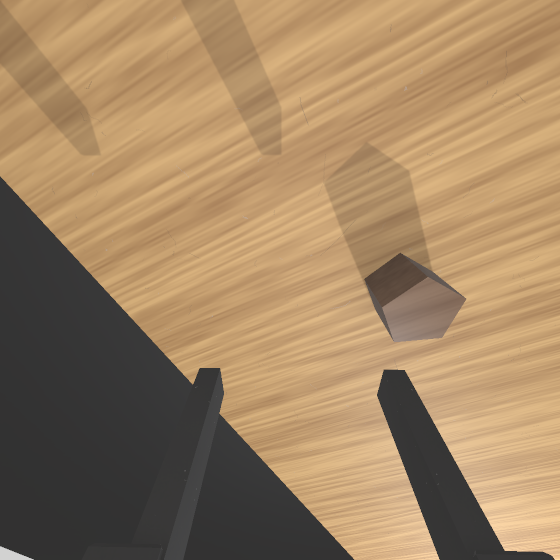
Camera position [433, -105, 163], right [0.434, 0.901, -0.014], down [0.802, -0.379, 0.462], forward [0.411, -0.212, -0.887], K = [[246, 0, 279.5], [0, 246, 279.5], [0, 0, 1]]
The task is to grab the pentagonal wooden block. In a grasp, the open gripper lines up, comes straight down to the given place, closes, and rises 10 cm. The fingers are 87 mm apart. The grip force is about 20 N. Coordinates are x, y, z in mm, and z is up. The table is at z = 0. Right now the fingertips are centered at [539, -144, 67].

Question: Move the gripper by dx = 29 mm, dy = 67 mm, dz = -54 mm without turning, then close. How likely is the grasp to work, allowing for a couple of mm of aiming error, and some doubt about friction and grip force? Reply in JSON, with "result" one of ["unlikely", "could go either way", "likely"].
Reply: {"result": "likely"}
